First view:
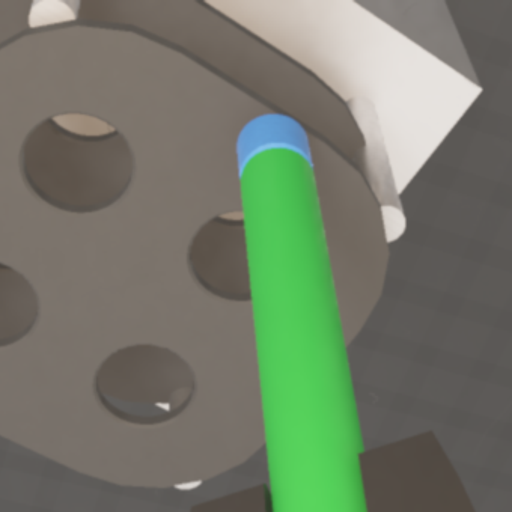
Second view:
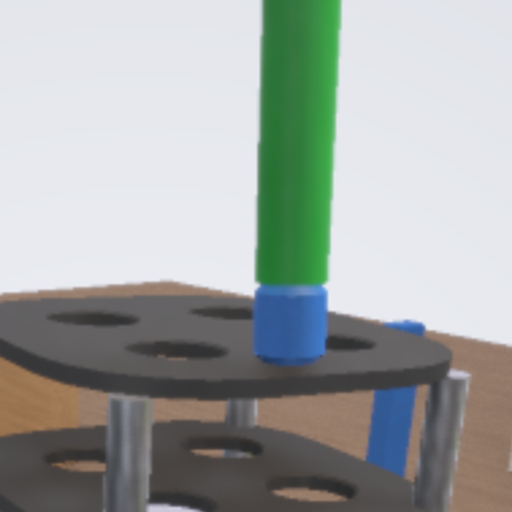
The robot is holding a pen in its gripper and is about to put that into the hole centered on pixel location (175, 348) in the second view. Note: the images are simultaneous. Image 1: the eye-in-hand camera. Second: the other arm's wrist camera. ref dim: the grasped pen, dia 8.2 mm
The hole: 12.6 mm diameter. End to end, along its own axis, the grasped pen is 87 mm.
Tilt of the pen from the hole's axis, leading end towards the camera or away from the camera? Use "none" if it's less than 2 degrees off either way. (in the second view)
none
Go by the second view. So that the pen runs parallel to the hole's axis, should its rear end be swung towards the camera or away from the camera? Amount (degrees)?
towards, 0.2 degrees
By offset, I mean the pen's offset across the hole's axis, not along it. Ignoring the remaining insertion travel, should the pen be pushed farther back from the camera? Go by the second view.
Yes.
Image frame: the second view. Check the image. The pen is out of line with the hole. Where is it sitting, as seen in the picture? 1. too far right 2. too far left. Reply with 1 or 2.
1
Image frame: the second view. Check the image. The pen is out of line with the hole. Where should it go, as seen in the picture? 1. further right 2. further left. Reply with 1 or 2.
2
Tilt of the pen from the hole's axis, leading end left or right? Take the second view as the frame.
right
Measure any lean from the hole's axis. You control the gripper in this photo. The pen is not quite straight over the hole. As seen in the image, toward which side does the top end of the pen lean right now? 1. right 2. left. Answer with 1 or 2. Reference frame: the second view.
2
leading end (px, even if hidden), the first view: (272, 142)
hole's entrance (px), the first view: (241, 258)
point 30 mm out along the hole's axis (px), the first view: (250, 401)
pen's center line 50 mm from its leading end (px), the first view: (310, 417)
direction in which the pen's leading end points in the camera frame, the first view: [-0.12, -0.63, 0.77]
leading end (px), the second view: (288, 360)
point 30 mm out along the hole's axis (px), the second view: (192, 76)
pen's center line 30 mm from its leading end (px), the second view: (299, 68)
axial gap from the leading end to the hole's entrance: 1.2 mm
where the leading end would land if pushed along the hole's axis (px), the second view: (287, 371)
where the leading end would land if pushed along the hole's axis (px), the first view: (271, 138)
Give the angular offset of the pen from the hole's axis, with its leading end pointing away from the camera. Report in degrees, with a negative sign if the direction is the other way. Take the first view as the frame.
-3.3
